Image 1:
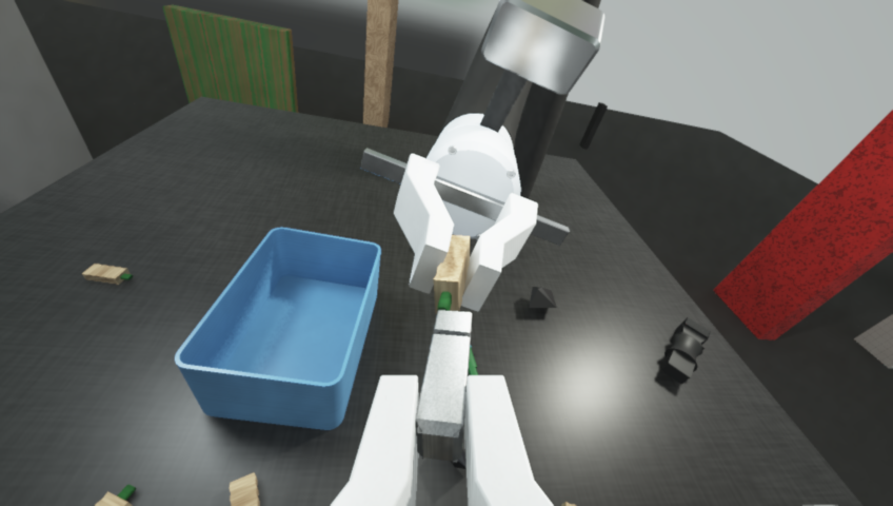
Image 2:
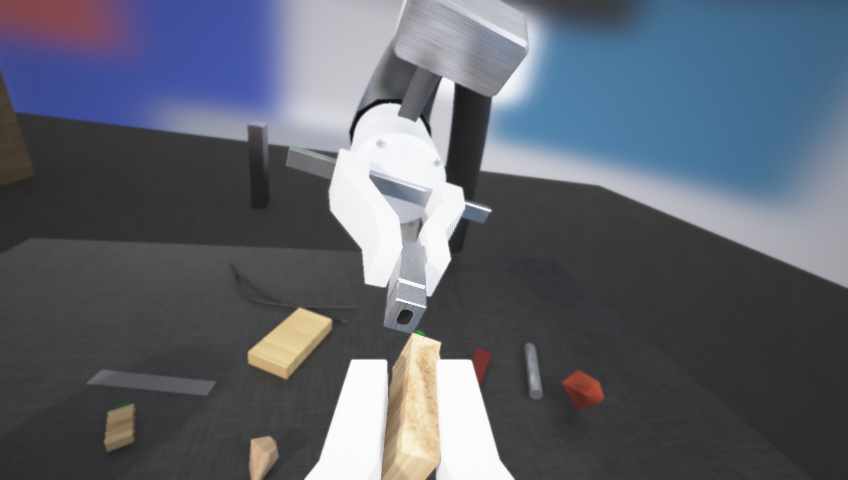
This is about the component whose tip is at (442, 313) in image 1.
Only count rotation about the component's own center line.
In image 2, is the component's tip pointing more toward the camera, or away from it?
away

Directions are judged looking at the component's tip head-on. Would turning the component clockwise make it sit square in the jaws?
yes

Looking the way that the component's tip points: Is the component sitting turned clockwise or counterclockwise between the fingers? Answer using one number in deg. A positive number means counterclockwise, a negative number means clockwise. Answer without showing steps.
-22
